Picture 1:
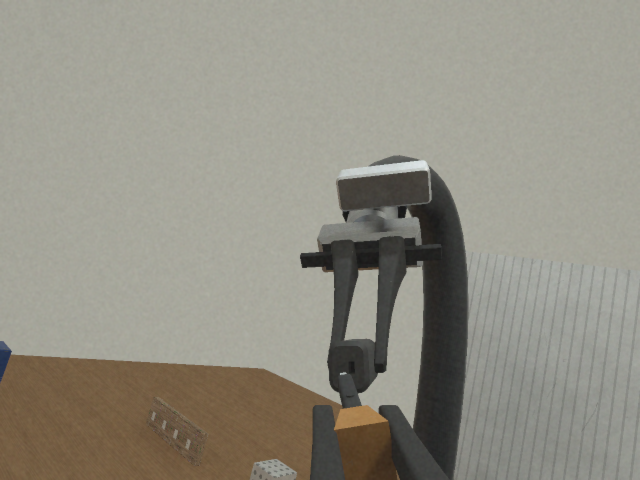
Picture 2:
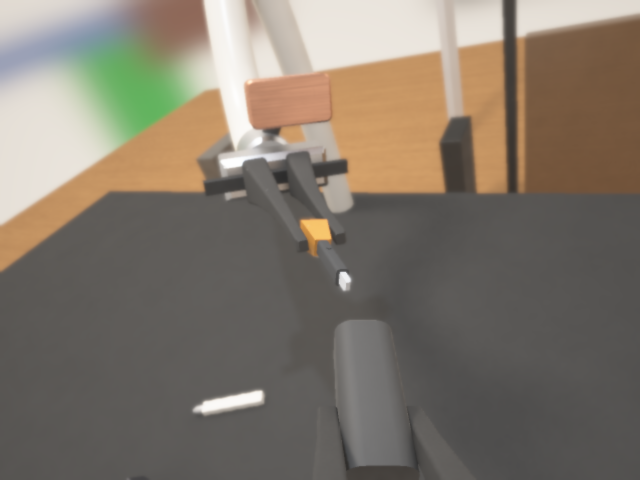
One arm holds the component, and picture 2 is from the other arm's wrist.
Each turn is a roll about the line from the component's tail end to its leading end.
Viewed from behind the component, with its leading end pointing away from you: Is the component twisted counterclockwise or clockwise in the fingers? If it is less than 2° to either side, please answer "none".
counterclockwise
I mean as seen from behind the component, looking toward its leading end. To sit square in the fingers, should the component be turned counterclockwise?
no
